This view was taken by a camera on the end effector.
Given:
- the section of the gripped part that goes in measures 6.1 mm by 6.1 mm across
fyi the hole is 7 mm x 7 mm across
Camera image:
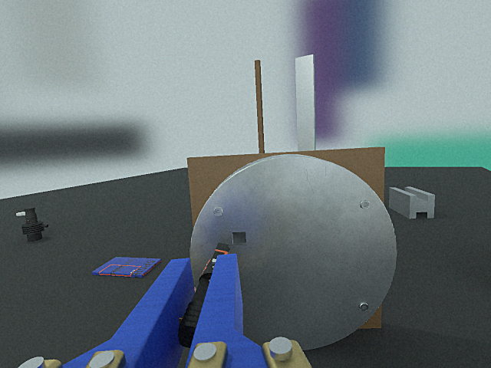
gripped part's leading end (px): [223, 248]
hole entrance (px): [239, 238]
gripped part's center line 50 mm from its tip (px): [196, 326]
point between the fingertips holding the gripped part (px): [207, 282]
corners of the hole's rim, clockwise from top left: [231, 232], [245, 231], [246, 244], [232, 245]
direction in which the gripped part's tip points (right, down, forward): [0.11, -0.29, 0.95]
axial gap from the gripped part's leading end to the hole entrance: 4 mm
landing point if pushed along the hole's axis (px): [224, 245]
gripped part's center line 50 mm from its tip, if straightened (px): [207, 308]
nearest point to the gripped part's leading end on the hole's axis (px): [238, 241]

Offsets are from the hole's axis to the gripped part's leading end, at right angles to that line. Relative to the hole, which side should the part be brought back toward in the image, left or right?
Right

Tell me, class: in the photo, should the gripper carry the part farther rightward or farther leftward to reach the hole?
It should carry it farther rightward.

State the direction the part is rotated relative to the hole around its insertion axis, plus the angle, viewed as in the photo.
clockwise, 13°

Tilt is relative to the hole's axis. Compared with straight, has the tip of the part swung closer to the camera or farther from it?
closer

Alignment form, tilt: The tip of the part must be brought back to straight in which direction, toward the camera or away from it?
The tip must be brought back 9° away from the camera.

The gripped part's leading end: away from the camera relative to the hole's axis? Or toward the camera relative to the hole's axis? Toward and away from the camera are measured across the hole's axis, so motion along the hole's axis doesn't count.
away

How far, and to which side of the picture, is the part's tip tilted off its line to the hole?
3° to the right

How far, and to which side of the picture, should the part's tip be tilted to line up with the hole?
3° to the left

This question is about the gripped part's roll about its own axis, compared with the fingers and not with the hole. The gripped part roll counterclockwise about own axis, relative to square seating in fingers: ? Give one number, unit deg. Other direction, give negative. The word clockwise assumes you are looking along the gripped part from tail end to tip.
-16

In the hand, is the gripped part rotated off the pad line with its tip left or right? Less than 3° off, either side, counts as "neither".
right
